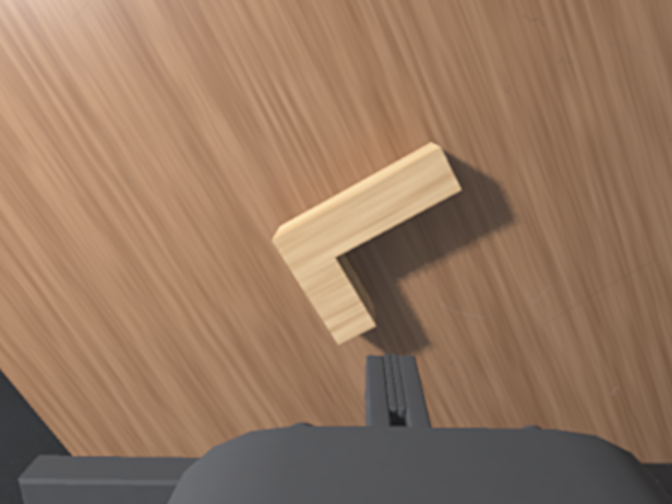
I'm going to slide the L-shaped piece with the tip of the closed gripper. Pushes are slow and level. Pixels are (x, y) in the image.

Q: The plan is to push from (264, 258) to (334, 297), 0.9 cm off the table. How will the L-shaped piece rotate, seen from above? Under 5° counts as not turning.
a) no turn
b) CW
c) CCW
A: c

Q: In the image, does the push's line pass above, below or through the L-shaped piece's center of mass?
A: Below it

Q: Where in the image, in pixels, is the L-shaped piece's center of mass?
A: (355, 236)

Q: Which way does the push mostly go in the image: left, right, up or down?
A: right
